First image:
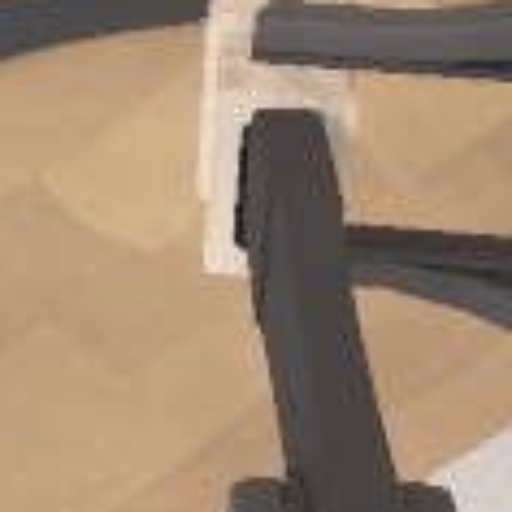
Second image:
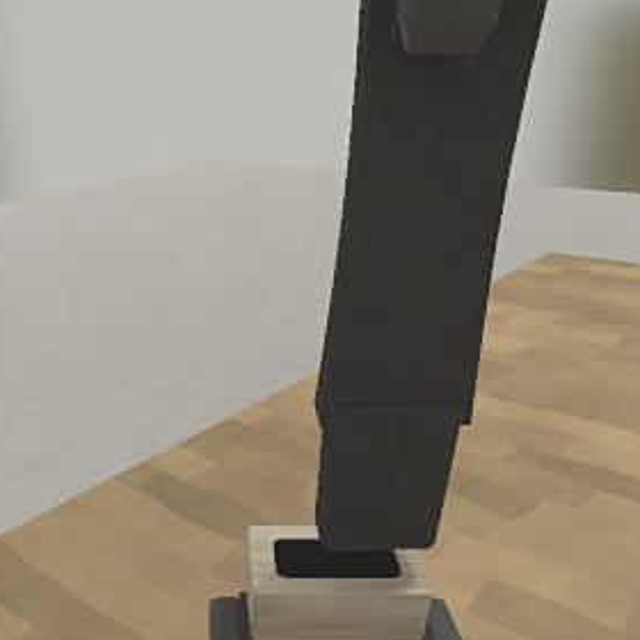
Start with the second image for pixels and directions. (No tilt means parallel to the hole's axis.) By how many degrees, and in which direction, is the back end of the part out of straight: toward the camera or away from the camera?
4.2°, toward the camera
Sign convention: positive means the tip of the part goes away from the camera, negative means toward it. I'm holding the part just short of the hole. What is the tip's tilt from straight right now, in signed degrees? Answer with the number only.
4.2
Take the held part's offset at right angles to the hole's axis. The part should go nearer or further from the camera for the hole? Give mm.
Nearer, 1.0 mm.
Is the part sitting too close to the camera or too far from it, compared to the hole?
Too far
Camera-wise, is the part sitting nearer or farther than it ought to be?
farther
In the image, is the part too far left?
No
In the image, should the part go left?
Yes
